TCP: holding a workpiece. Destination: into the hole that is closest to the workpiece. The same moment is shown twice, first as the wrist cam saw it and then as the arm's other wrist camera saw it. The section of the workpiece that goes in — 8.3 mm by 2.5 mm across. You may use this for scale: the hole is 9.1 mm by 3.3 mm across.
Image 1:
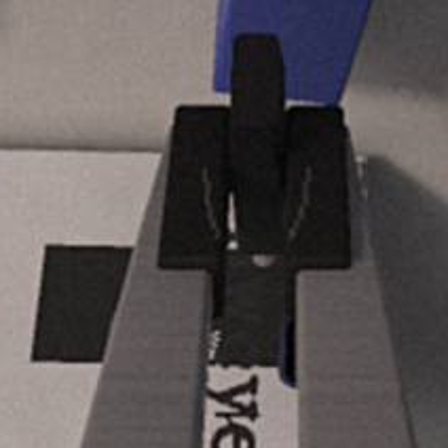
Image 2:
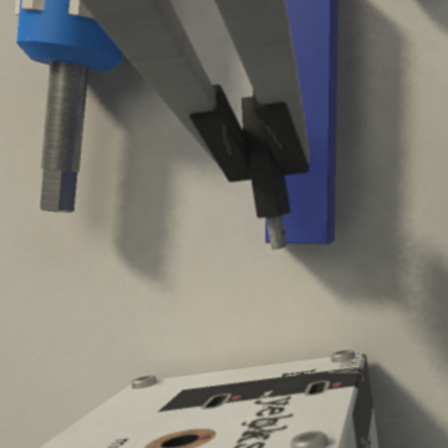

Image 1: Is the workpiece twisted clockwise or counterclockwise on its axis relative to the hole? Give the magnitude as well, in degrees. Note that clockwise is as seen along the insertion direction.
counterclockwise, 1°
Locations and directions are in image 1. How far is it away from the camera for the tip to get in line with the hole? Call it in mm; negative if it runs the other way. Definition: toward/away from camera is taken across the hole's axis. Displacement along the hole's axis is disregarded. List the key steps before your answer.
Image 1: tip at [264, 234], hole at [297, 350]
Image 2: tip at [279, 247], hole at [317, 388]
Let g be the gap along the axis, d the offset away from image 1's camera, and s the offset to the right in image 1
s ≈ -3.9 mm
In image 1 it looks 12.8 mm out along the axis: 0.42 g + 0.91 d + 0.02 s = 12.8
In image 2 it looks 30.4 mm out along the axis: 0.97 g + 0.25 d - 0.03 s = 30.4
Solving: g = 31.3 mm, d = -0.3 mm
Final answer: 0.3
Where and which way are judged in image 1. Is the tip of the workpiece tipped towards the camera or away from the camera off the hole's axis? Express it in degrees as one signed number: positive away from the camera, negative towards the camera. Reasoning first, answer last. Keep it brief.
Tip at [264, 234]
30 mm back along its center line: [255, 90]
If it were straight, that would be at [261, 86]
The difference has a component of 3.8 px towards the camera
At about 8.46 px/mm, that's 3.8 / 8.46 = 0.4 mm
Its rear end leans asin(0.4 / 30) = 1° that way, so its tip points away from the camera
Final answer: 1
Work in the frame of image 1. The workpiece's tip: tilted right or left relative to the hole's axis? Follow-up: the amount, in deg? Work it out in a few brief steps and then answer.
Tip at [264, 234]
30 mm back along its center line: [255, 90]
If it were straight, that would be at [261, 86]
The difference has a component of 5.4 px left
At about 10.18 px/mm, that's 5.4 / 10.18 = 0.5 mm
Its rear end leans asin(0.5 / 30) = 1° that way, so its tip points right
Final answer: right, 1°
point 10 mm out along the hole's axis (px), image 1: [298, 315]
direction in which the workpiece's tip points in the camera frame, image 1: [0.00, 0.57, 0.82]
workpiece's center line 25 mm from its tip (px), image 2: [261, 132]
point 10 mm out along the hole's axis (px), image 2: [311, 343]
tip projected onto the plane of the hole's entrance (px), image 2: [299, 391]
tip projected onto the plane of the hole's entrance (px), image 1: [267, 352]
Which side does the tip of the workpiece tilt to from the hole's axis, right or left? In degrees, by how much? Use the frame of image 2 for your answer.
right, 1°
